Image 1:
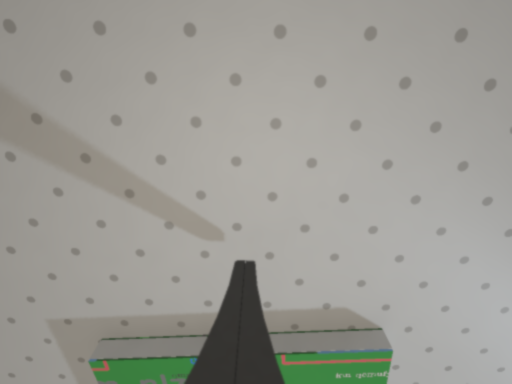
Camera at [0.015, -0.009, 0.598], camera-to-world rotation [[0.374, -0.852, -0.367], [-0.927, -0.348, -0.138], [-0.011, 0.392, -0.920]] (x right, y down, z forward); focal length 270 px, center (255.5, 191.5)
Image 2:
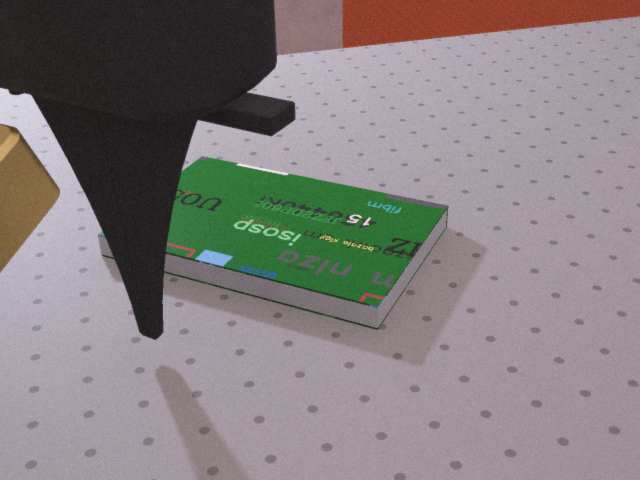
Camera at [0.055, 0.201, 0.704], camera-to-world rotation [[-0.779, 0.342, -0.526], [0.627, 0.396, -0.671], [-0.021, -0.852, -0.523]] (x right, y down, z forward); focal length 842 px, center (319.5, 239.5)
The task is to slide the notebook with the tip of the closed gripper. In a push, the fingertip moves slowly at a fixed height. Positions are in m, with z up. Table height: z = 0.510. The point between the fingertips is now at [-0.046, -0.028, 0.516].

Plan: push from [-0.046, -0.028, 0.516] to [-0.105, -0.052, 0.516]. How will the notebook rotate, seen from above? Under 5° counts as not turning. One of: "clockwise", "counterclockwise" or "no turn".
no turn
